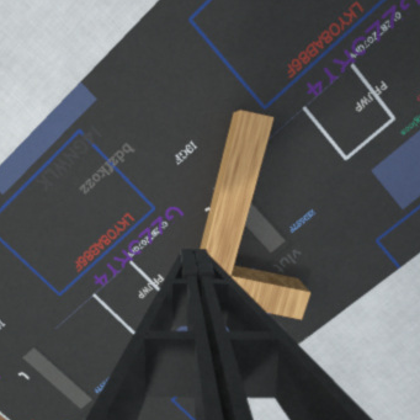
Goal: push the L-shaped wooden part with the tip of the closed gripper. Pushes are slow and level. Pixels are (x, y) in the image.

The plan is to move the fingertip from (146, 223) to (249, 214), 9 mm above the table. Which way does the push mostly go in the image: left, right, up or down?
right

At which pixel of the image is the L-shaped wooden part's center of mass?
(239, 234)

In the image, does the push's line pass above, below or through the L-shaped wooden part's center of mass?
Above it

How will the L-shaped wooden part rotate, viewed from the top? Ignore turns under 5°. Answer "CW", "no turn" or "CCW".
CW
